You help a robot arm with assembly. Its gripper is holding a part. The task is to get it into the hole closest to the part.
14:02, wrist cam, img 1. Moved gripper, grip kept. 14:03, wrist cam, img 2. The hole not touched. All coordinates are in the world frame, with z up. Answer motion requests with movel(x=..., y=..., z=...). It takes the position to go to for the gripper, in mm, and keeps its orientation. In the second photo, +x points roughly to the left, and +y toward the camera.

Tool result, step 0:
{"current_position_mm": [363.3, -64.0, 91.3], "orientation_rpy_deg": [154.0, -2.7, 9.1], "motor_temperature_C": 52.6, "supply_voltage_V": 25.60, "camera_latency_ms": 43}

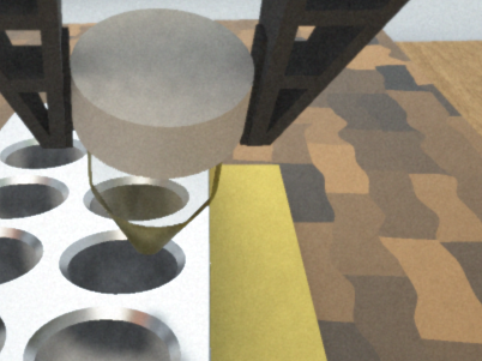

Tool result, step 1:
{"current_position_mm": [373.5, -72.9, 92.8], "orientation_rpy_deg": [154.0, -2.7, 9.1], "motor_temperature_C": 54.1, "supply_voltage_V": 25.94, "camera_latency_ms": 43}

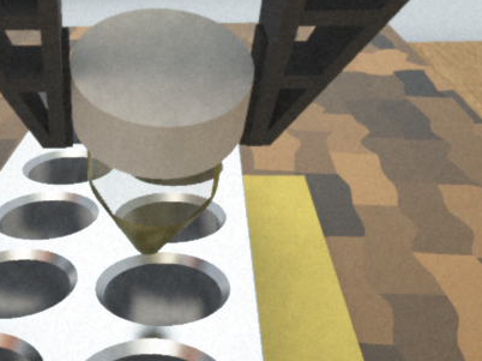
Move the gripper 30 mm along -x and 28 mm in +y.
movel(x=343.5, y=-44.9, z=92.8)

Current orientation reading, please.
[154.0, -2.7, 9.1]

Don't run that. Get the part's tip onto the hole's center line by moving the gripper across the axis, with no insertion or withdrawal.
movel(x=370.5, y=-72.5, z=92.8)
